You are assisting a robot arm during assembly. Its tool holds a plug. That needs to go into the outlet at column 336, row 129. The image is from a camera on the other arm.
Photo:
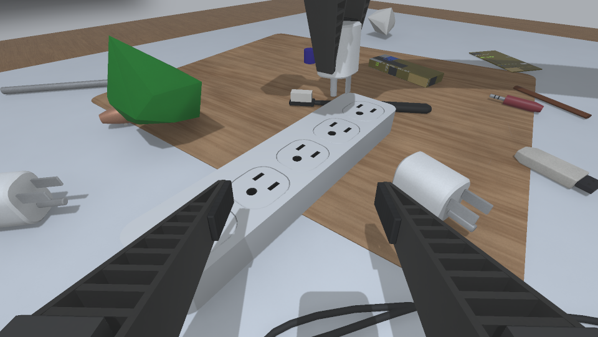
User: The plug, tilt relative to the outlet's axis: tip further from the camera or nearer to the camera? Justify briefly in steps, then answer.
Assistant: If it were straight, the plug would be seen about 66° from end-on
It's seen about 72° from end-on
Its rear end leans 72 - 66 = 6° further from the camera, so its tip points nearer to the camera
Answer: Nearer
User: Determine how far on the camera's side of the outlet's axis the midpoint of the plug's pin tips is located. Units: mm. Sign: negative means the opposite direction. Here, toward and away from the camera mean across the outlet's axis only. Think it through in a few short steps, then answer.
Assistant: Tip at x=337, y=93, outlet at x=336, y=129
Gap along the axis ≈ 17.7 mm
Pushed straight in, it lands at x=335, y=114
Its miss has a component of 15.3 px further from the camera
Scale that way ≈ 0.65 px/mm
Offset = 15.3 / 0.65 = 23.5 mm
Answer: -23.5
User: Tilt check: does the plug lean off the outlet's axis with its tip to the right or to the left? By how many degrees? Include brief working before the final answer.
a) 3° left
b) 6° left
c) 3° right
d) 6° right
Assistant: Tip at x=337, y=93
30 mm back along its center line: x=338, y=51
If it were straight, that would be at x=340, y=52
The difference has a component of 2.0 px to the left
At about 1.44 px/mm, that's 2.0 / 1.44 = 1.4 mm
Its rear end leans asin(1.4 / 30) = 3° that way, so its tip points to the right
Answer: c
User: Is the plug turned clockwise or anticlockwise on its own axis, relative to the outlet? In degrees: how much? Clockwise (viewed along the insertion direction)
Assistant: 6° anticlockwise
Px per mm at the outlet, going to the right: 1.4
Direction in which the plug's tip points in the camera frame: [0.05, 0.83, 0.56]
